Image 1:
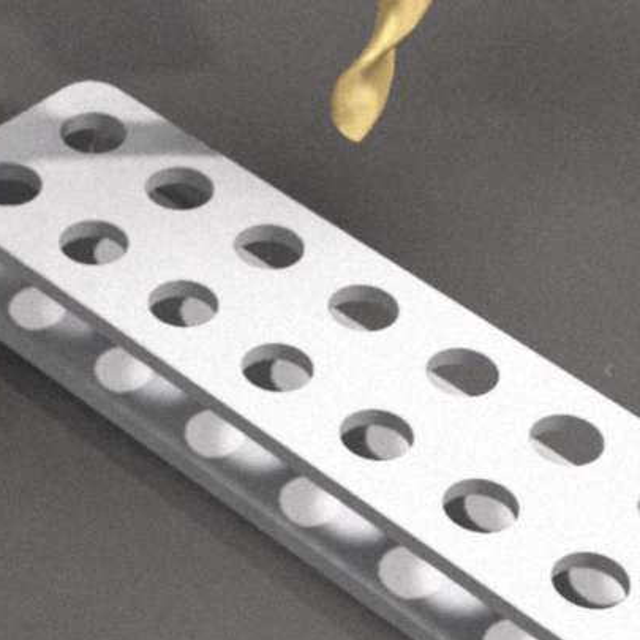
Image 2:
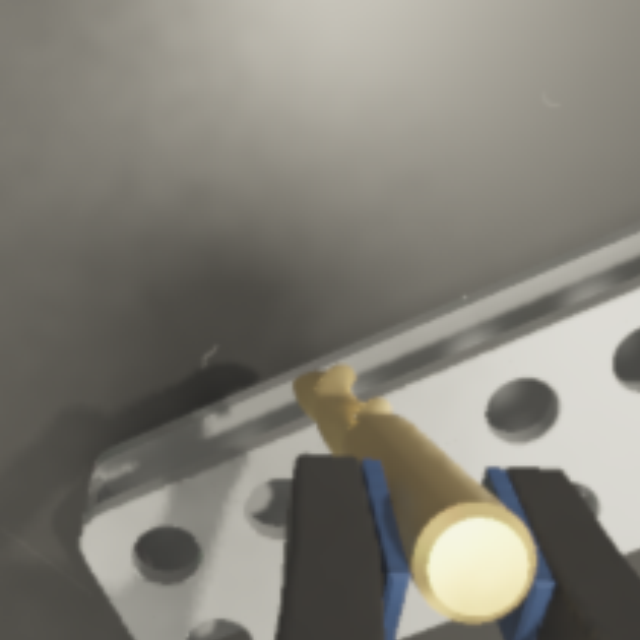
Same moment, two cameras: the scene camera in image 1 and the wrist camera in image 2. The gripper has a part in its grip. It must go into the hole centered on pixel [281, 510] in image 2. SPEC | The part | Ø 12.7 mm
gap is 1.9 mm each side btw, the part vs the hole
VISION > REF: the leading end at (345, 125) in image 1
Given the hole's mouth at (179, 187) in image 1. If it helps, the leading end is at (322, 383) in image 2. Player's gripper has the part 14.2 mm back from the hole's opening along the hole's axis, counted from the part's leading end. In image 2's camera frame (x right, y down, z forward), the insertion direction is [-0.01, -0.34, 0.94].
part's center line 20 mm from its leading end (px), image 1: (376, 57)
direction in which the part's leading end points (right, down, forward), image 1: [-0.25, 0.73, 0.64]
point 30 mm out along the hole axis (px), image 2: (294, 595)
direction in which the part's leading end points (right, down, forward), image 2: [-0.03, -0.08, 1.00]
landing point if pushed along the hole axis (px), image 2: (314, 354)
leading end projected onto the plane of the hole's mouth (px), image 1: (339, 171)
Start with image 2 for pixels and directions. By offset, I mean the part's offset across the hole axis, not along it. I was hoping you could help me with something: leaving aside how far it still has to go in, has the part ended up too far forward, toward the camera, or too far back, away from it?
forward
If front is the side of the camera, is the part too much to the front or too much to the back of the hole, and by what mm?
Too much to the front, 37 mm.
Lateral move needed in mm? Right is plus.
-15 mm
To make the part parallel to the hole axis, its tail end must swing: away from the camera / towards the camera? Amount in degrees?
15° away
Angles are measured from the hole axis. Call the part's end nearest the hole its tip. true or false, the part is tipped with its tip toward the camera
false
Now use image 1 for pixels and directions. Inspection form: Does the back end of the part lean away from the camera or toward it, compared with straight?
The back end leans 6° away from the camera.
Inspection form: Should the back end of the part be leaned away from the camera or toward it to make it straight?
The back end should be leaned 6° toward the camera.
